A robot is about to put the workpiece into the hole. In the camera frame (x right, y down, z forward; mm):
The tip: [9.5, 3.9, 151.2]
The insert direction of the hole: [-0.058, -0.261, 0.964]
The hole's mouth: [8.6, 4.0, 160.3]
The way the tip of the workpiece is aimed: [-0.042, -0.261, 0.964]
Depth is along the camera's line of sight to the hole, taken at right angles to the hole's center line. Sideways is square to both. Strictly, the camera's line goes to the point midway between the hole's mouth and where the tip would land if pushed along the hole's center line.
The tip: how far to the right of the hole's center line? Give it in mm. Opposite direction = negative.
+1.3
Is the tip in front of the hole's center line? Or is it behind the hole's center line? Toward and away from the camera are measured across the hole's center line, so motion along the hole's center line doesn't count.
in front
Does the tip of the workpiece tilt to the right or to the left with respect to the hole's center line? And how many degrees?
right, 1 degree
